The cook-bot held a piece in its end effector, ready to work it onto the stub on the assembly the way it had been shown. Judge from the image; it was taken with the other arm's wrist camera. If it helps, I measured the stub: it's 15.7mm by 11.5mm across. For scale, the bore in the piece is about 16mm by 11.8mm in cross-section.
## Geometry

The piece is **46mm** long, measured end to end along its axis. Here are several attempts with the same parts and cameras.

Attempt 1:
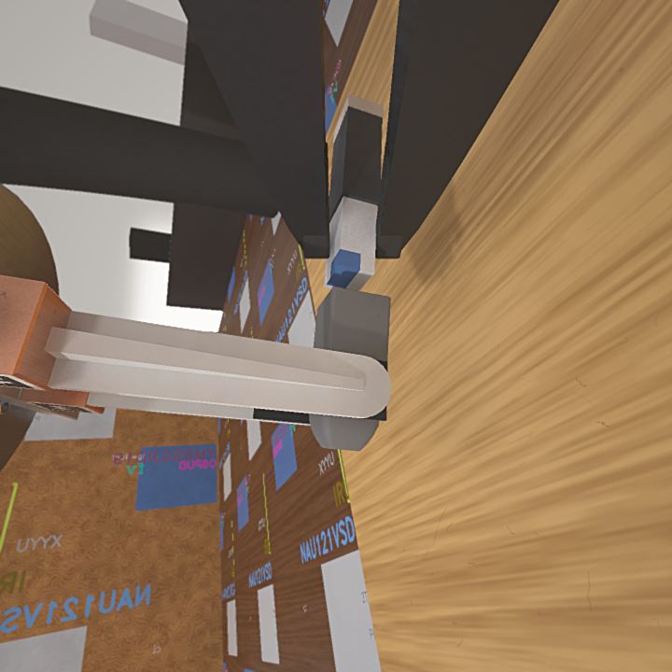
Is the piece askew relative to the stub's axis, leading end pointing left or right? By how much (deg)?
1° right

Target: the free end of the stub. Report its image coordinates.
x=348, y=280

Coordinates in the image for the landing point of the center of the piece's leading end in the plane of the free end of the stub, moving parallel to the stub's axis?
x=352, y=286

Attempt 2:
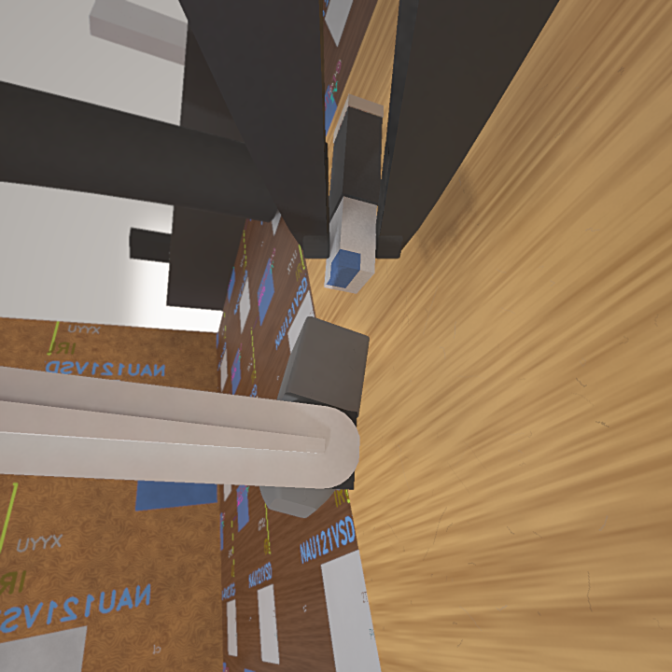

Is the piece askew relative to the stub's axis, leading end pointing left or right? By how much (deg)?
6° right

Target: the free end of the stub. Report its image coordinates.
x=348, y=280

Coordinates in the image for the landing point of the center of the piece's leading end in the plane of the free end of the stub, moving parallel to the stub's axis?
x=332, y=277

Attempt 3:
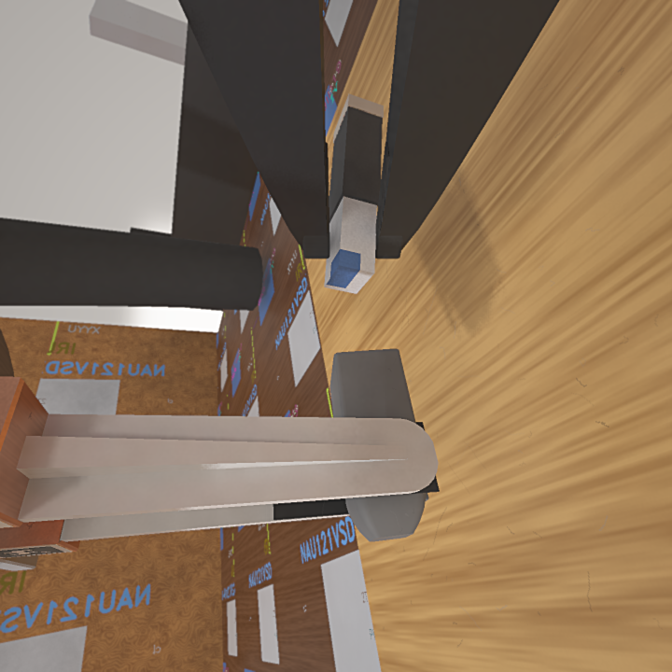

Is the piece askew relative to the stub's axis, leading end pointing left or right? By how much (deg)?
10° left

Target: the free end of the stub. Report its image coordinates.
x=348, y=280

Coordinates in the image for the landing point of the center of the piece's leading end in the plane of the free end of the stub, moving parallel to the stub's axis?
x=365, y=285

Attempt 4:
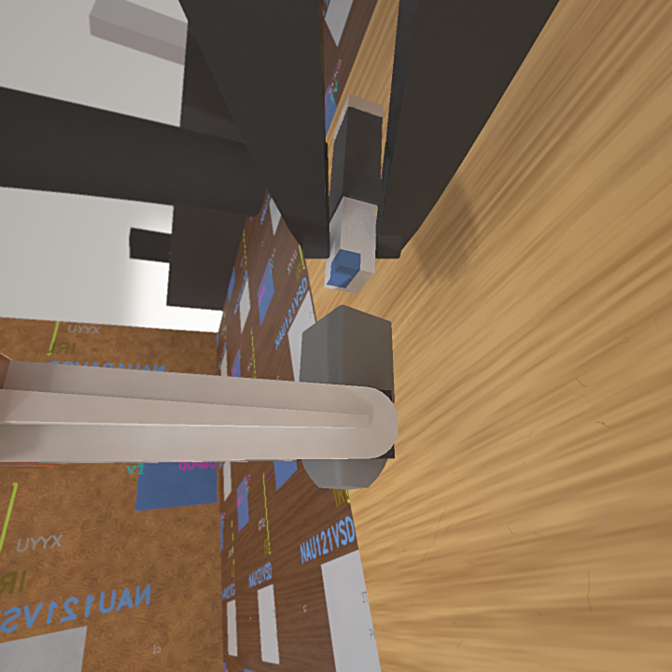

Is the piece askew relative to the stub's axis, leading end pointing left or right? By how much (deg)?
2° left

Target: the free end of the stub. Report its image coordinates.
x=348, y=280

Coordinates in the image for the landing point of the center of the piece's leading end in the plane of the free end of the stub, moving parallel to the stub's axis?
x=348, y=280

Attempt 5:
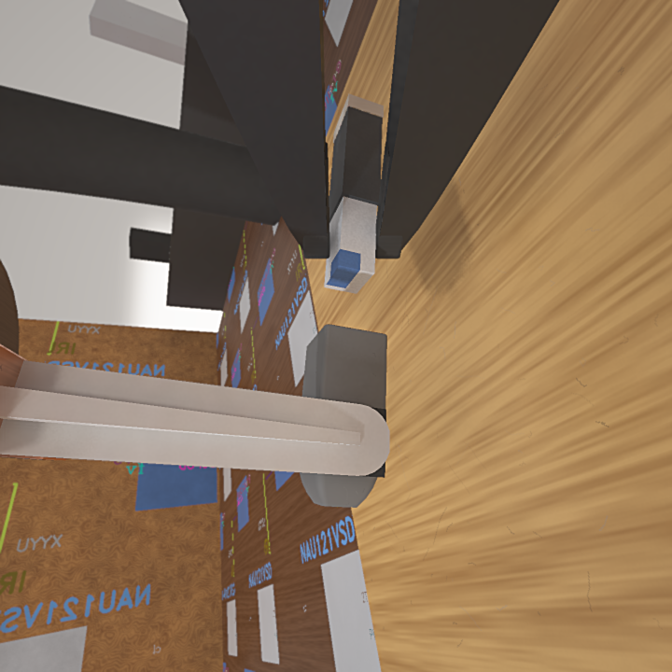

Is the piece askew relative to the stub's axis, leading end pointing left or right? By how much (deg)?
0°

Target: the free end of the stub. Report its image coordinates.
x=348, y=280

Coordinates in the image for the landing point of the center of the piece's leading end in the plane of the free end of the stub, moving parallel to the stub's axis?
x=348, y=280

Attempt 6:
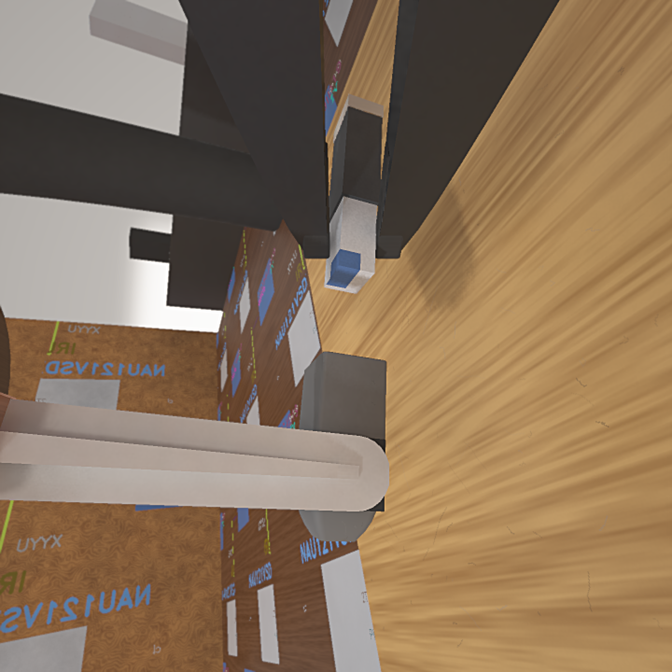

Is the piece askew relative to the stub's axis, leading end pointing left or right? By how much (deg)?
0°

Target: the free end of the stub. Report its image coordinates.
x=348, y=280

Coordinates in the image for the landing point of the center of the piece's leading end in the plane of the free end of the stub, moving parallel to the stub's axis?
x=348, y=280

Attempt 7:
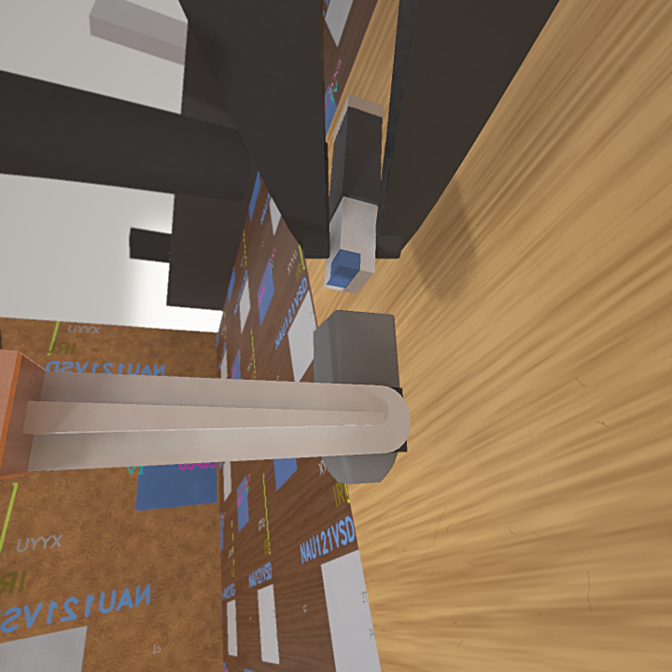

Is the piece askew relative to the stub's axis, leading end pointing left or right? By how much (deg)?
6° left

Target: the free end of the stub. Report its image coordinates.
x=348, y=280

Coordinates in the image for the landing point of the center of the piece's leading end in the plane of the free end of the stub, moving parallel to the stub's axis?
x=353, y=281
